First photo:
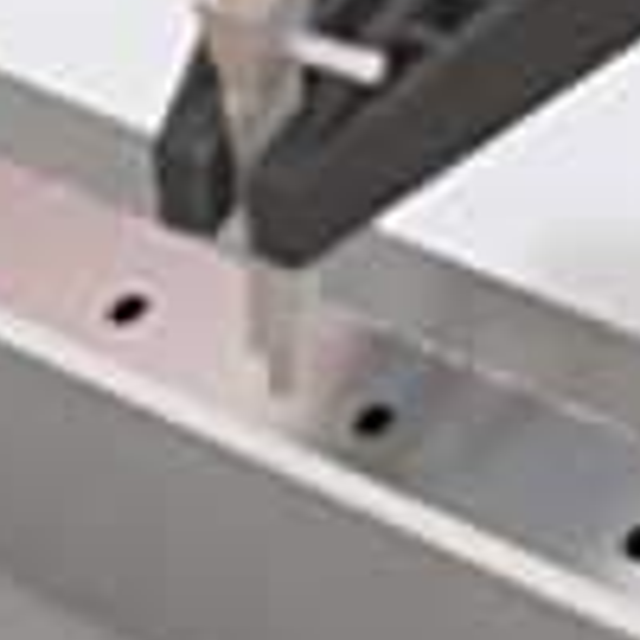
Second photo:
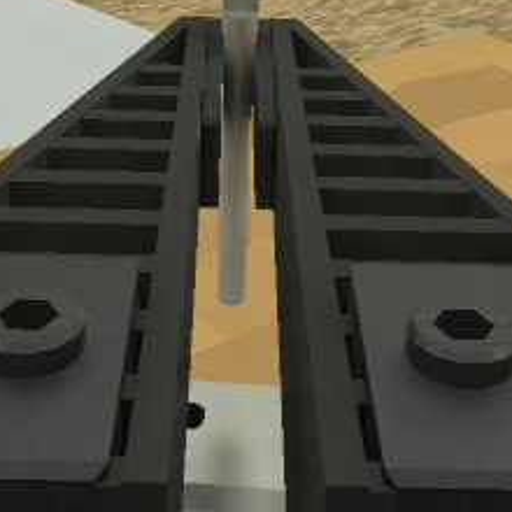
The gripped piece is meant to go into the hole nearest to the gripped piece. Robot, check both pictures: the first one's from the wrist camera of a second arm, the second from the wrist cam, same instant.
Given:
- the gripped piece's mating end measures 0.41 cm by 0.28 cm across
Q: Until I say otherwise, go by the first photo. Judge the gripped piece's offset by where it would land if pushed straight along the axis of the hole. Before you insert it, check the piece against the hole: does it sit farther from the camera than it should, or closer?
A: Closer

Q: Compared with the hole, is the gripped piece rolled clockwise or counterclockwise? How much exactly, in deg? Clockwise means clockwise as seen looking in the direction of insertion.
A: 5° counterclockwise

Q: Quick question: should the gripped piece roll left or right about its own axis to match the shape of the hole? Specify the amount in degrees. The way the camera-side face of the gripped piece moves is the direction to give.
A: 5° left

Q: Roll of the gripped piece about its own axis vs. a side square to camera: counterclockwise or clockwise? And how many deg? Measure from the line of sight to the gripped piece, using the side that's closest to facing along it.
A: Unclear from this view: probably between 47° clockwise and 4° clockwise. I'd look again from closer, or from another side.

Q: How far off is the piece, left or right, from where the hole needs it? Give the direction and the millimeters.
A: 6.9 mm left
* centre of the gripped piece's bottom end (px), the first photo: [285, 380]
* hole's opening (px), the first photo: [373, 420]
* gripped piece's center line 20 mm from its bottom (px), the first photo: [272, 192]
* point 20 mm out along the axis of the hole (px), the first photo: [365, 242]
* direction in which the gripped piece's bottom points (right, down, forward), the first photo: [0.04, 0.77, 0.63]
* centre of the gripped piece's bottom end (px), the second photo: [231, 295]
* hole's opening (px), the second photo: [188, 415]
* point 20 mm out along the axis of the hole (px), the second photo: [193, 232]
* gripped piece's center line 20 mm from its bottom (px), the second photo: [237, 113]
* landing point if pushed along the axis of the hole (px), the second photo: [228, 374]
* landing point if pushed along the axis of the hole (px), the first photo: [291, 460]

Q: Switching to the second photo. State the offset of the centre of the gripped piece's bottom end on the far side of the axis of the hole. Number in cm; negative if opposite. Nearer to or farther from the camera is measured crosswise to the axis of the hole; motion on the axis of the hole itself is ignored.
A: 0.69

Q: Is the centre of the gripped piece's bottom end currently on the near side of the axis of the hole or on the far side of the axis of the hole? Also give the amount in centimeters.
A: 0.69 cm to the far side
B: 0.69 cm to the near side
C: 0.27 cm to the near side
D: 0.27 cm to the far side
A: A
